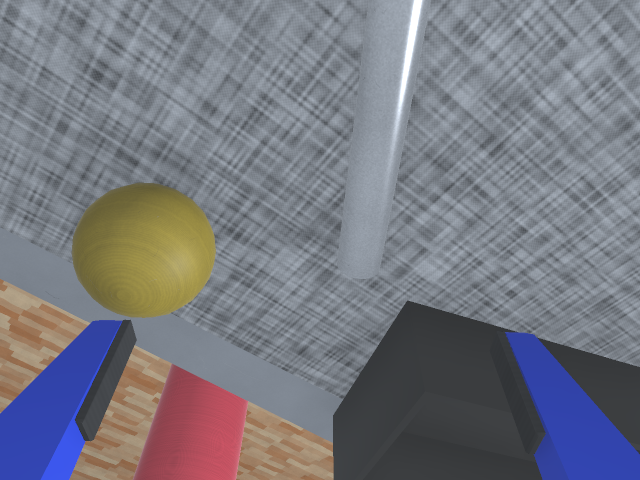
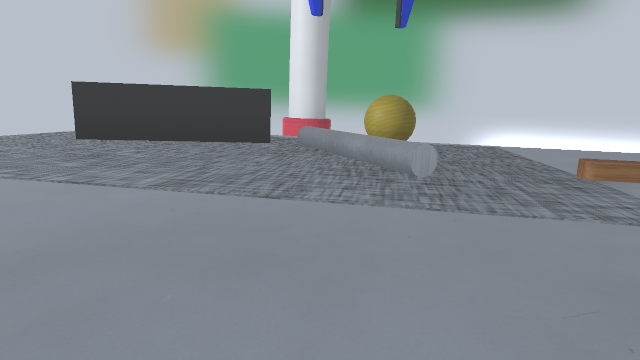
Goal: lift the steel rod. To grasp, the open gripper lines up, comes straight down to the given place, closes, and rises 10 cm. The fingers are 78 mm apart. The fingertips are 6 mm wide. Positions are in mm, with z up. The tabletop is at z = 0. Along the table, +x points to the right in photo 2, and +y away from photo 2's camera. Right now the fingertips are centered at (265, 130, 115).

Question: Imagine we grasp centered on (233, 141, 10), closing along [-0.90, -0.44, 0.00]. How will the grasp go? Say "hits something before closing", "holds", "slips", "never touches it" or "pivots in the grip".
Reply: pivots in the grip
